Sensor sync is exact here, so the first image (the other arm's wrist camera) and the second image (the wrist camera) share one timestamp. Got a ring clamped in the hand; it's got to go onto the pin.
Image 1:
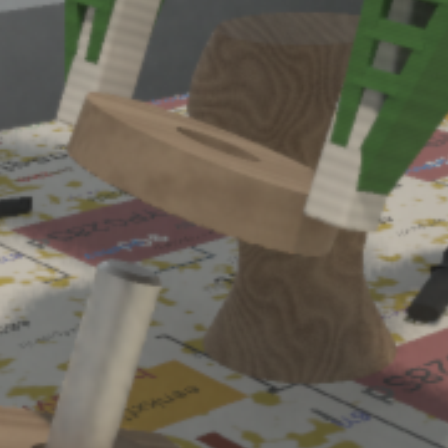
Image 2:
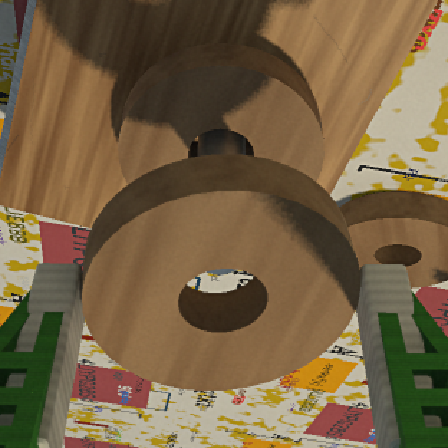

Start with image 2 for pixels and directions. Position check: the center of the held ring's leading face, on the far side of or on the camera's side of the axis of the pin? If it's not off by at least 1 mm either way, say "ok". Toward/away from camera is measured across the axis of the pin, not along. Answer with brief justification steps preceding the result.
Image 2: leading end at (218, 262), pin at (219, 259)
Image 1: leading end at (196, 198), pin at (131, 268)
Let g be the gap along the axis, d the offset away from image 2's camera, and s the offset to the right in image 2
s ≈ -0.2 mm
In image 2 it looks 0.6 mm out along the axis: 0.69 g + 0.73 d = 0.6
In image 1 it looks 15.4 mm out along the axis: 0.98 g - 0.14 d - 0.11 s = 15.4
Solving: g = 13.9 mm, d = -12.3 mm
Final answer: Camera's side

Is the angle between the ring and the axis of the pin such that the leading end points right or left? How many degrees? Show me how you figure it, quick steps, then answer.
Leading end at (218, 262)
10 mm back along its center line: (222, 299)
If it were straight, that would be at (217, 300)
The difference has a component of 5.2 px right
At about 5.49 px/mm, that's 5.2 / 5.49 = 0.9 mm
Its tail end leans asin(0.9 / 10) = 5° that way, so its leading end points left
Final answer: Left, 5°

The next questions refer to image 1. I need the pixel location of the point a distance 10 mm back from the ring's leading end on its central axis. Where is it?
(216, 147)

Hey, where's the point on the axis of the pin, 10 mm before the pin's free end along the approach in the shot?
(147, 214)

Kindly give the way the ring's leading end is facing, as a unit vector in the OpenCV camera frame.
[-0.35, 0.92, 0.17]

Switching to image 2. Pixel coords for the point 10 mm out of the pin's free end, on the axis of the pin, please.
(218, 292)

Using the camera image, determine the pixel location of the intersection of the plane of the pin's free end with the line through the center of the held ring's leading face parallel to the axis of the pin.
(219, 215)

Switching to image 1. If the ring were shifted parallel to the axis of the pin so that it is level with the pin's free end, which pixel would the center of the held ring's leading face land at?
(174, 271)

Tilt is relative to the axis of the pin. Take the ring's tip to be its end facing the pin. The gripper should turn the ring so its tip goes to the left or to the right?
So the tip goes to the right.

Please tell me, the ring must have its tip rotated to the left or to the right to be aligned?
To the right.

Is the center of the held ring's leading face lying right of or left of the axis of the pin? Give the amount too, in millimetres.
Right, 7.6 mm

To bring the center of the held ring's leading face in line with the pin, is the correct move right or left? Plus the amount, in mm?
Left, 7.6 mm
